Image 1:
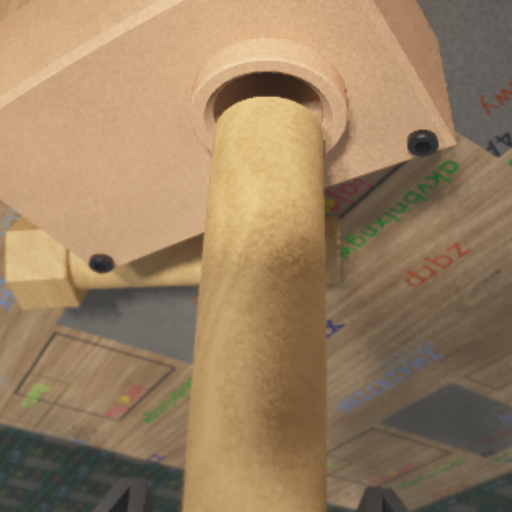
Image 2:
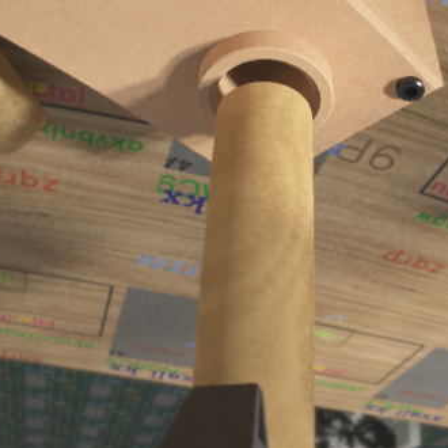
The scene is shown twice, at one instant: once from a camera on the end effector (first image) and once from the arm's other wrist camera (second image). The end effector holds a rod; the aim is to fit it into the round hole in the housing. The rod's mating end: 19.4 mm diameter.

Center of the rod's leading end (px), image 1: (268, 136)
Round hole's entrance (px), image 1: (268, 119)
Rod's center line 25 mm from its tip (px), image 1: (264, 244)
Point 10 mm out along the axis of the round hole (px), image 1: (266, 157)
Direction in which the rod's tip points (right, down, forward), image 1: [0.03, -0.92, 0.38]
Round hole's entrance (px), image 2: (264, 100)
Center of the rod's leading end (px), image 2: (264, 116)
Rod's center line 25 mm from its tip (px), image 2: (260, 210)
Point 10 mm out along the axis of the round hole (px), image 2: (263, 133)
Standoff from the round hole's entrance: 5 mm
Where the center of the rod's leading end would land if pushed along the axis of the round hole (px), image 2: (264, 101)
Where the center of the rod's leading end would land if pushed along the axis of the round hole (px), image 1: (269, 118)
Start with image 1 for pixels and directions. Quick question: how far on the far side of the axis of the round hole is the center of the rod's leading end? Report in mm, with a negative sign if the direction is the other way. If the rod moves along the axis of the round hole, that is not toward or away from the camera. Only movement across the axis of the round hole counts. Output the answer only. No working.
0
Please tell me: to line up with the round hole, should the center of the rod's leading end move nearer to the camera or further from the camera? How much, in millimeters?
0 mm
